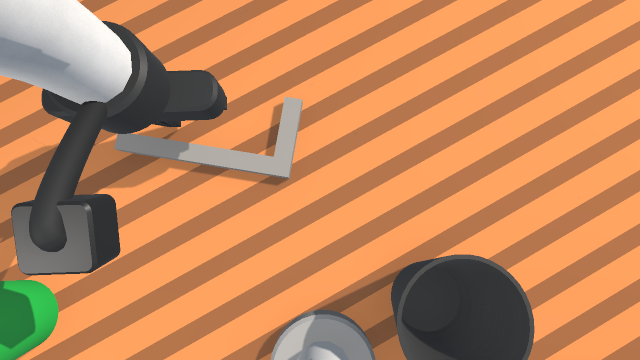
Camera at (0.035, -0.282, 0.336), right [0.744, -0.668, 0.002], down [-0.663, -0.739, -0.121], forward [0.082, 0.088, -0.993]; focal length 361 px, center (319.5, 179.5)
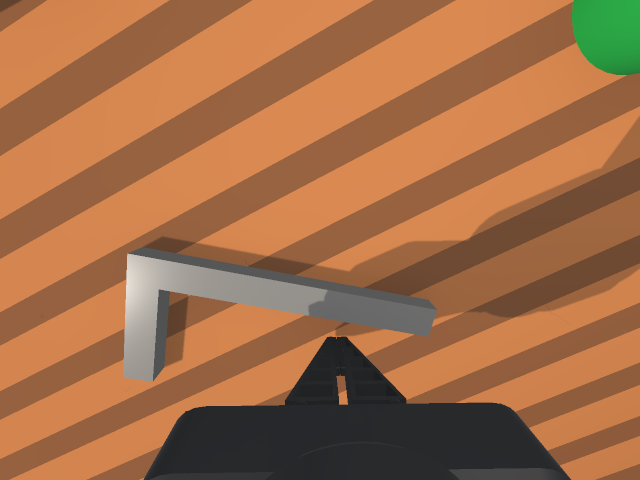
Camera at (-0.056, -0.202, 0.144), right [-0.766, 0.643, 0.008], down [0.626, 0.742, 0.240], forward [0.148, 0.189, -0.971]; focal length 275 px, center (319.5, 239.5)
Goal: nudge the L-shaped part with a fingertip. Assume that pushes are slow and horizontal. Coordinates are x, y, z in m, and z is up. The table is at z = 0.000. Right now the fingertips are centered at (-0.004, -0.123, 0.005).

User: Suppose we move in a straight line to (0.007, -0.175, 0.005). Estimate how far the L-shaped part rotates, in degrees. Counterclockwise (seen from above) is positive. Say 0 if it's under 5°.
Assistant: 10

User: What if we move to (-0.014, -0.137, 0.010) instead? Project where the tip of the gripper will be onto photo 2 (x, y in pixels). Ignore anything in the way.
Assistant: (334, 317)
